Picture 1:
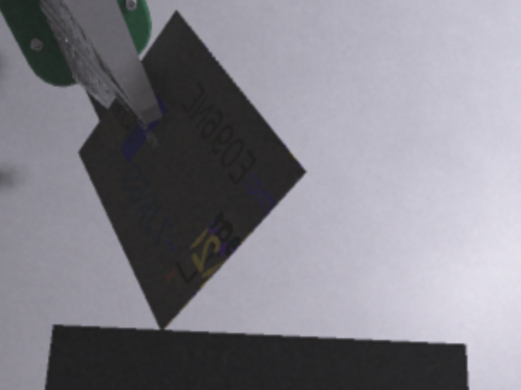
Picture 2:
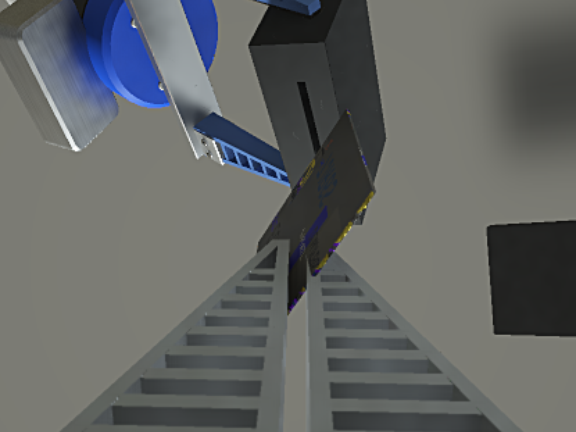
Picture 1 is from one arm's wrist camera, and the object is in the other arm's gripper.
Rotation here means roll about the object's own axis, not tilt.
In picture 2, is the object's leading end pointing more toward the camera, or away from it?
away
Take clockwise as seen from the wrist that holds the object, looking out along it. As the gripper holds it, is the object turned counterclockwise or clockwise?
clockwise
